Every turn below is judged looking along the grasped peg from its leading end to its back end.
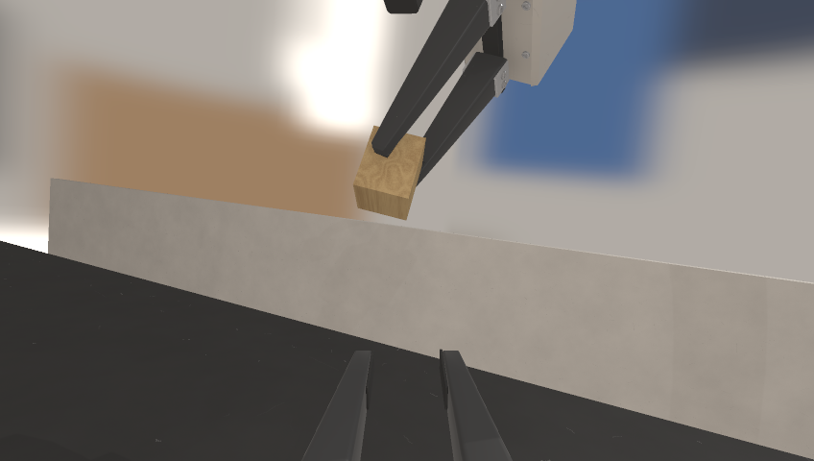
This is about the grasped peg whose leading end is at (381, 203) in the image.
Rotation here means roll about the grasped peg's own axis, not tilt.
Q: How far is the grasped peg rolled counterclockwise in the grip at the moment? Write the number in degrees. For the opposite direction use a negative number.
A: -18.0
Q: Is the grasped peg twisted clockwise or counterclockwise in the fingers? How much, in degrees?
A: clockwise, 18.0 degrees
